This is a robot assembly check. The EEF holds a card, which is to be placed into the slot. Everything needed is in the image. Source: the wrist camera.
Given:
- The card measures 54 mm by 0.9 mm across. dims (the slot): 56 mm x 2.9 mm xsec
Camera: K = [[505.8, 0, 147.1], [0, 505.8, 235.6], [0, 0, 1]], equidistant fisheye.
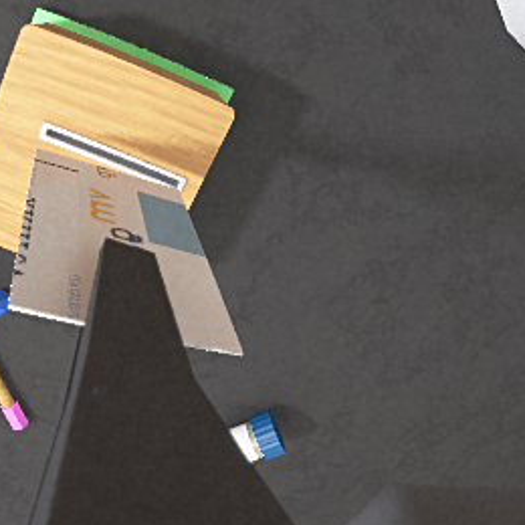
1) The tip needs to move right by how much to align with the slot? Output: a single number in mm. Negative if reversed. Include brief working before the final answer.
Tip at [109, 169], slot at [113, 158]
Gap along the axis ≈ 16.6 mm
Pushed straight in, it lands at [111, 156]
Its miss has a component of 1.9 px left
Scale that way ≈ 2.58 px/mm
Offset = 1.9 / 2.58 = 0.7 mm
Final answer: 0.7

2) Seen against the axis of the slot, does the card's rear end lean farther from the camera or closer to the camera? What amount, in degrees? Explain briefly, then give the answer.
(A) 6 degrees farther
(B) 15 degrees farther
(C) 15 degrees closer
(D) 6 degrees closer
If it were straight, the card would be seen about 18° from end-on
It's seen about 24° from end-on
Its rear end leans 24 - 18 = 6° farther from the camera, so its tip points closer to the camera
Final answer: A

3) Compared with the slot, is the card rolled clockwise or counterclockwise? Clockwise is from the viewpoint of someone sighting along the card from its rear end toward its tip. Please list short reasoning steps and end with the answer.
Across its tip, its midline runs from [40, 149] to [174, 189]
Matched to the slot, that would run from [41, 146] to [173, 192]
So it's rolled about 3° counterclockwise
Final answer: counterclockwise

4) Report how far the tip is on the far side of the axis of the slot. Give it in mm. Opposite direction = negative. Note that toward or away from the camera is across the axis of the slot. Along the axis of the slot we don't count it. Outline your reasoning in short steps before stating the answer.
Tip at [109, 169], slot at [113, 158]
Gap along the axis ≈ 16.6 mm
Pushed straight in, it lands at [111, 156]
Its miss has a component of 1.2 px closer to the camera
Scale that way ≈ 2.47 px/mm
Offset = 1.2 / 2.47 = 0.5 mm
Final answer: -0.5

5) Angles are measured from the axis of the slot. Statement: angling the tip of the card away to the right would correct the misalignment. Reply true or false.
true

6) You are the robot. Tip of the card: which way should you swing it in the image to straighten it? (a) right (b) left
a
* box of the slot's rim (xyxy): [44, 128, 180, 188]
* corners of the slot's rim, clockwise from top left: [47, 128], [180, 181], [177, 188], [44, 135]
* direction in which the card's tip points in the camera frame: [-0.12, -0.52, 0.85]
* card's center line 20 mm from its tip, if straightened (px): [106, 188]
